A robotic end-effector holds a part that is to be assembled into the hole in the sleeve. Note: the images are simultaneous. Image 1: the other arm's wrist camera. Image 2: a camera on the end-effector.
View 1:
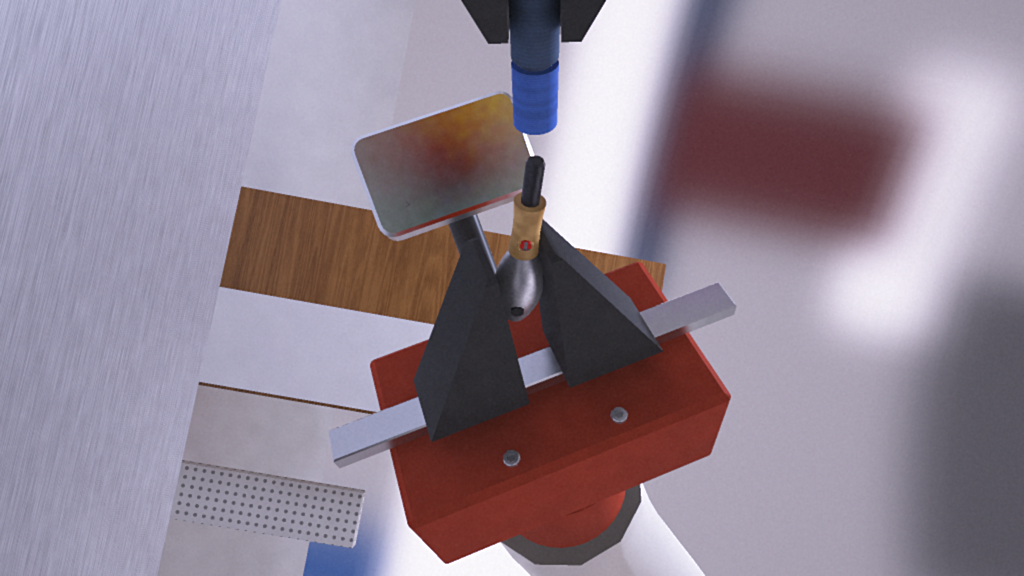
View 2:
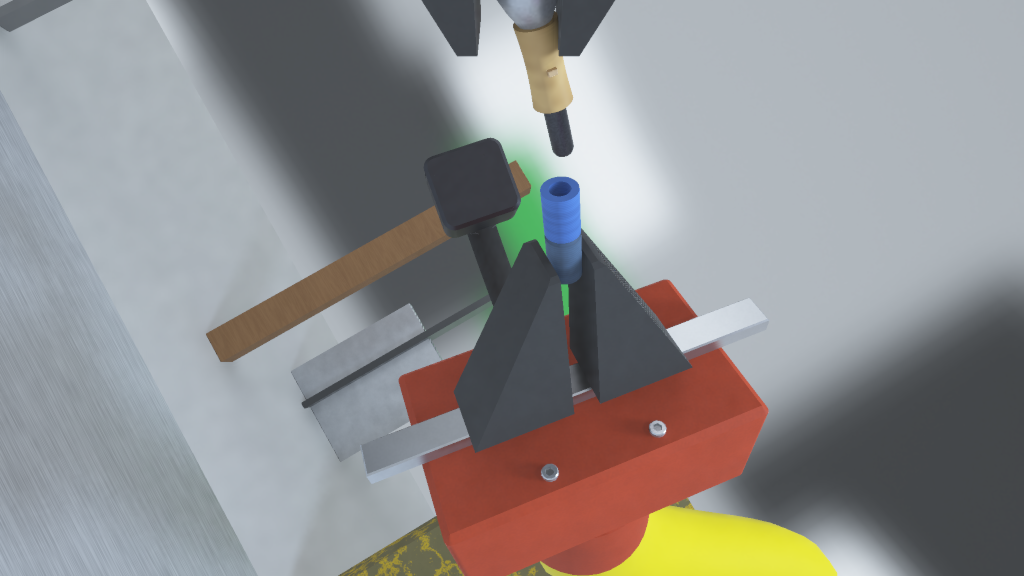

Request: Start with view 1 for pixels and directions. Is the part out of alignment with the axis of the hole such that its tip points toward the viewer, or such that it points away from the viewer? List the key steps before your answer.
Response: Tip at [536, 159]
30 mm back along its center line: [521, 262]
If it were straight, that would be at [536, 258]
The difference has a component of 4.9 px toward the viewer
At about 3.01 px/mm, that's 4.9 / 3.01 = 1.6 mm
Its tail end leans asin(1.6 / 30) = 3° that way, so its tip points away from the viewer
Answer: away
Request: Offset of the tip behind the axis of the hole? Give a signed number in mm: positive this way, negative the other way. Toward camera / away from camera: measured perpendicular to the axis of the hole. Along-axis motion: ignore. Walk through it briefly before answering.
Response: View 1: tip at [536, 159], hole at [535, 121]
View 2: tip at [563, 151], hole at [559, 188]
Let g be the gap along the axis, d the offset away from view 1's camera, and s the offset to the right in view 1
s ≈ 0.1 mm
In view 1 it looks 7.6 mm out along the axis: 0.82 g - 0.57 d = 7.6
In view 2 it looks 1.2 mm across the axis (right is positive): 0.36 d + 0.93 s = 1.2
Solving: g = 11.4 mm, d = 3.1 mm
Answer: 3.1
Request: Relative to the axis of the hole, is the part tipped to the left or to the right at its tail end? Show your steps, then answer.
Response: Tip at [536, 159]
30 mm back along its center line: [521, 262]
If it were straight, that would be at [536, 258]
The difference has a component of 15.0 px to the left
At about 4.07 px/mm, that's 15.0 / 4.07 = 3.7 mm
Its tail end leans asin(3.7 / 30) = 7° that way, so its tip points to the right
Answer: left
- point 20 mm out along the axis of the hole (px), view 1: [535, 201]
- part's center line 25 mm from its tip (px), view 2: [535, 24]
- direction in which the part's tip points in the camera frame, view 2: [0.24, 0.64, 0.73]
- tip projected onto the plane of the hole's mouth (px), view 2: [566, 197]
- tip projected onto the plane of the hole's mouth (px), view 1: [535, 112]
